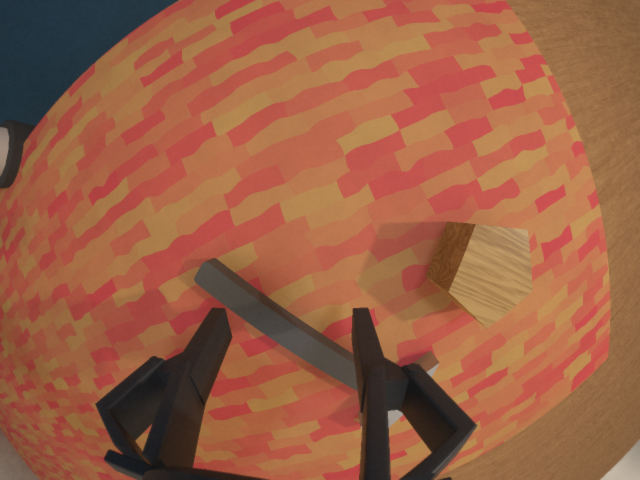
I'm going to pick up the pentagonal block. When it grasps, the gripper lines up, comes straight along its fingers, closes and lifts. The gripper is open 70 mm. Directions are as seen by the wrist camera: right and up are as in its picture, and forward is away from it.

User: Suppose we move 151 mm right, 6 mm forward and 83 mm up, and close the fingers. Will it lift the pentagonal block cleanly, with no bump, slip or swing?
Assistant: No.
